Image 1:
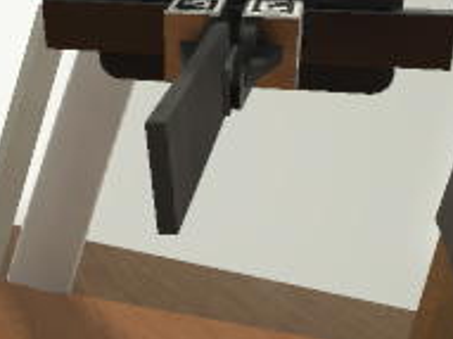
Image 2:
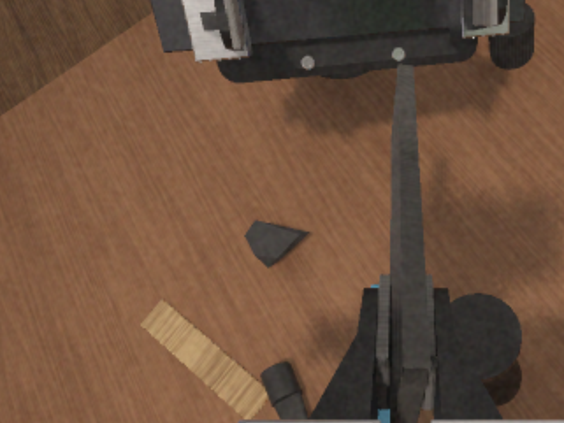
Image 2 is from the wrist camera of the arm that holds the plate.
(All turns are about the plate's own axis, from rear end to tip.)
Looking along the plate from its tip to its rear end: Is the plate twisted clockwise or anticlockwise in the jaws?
Anticlockwise
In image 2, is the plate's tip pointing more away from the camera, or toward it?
Away
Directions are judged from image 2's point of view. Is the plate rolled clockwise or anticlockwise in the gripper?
Clockwise
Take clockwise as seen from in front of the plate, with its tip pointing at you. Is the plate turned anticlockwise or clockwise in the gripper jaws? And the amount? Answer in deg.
6° anticlockwise
